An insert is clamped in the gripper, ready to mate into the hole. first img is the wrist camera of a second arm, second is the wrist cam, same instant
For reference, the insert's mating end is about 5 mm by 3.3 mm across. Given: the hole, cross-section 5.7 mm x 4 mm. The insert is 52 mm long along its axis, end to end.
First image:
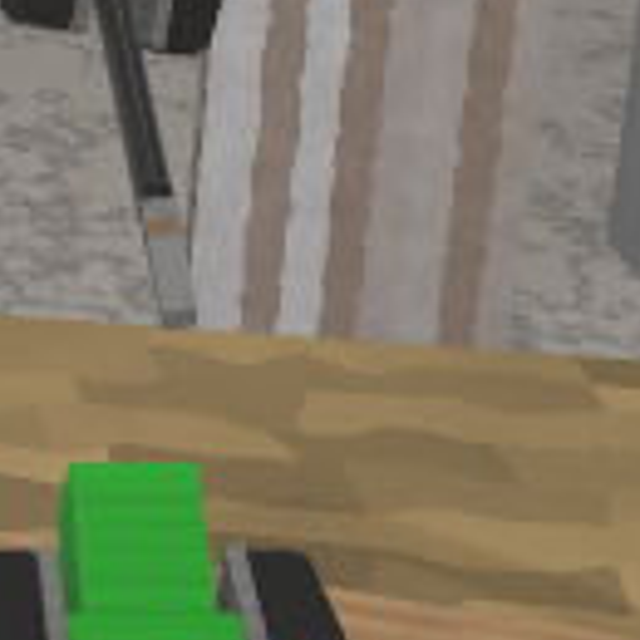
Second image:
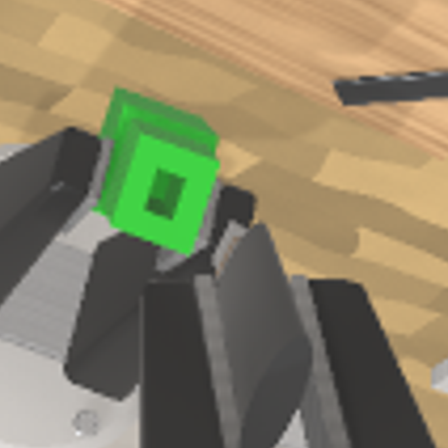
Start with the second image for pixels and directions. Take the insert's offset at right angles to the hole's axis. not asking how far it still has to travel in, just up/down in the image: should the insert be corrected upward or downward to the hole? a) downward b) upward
b
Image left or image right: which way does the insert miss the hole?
Image right
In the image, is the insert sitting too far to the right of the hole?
Yes
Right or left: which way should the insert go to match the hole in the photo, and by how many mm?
Left, 6.4 mm
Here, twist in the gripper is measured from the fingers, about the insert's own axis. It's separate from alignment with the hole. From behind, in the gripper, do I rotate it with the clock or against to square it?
against
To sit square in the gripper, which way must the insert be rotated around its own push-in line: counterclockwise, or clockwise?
It must be rotated counterclockwise, by 28 degrees.
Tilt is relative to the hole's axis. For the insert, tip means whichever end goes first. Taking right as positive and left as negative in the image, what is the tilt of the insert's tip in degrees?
5°
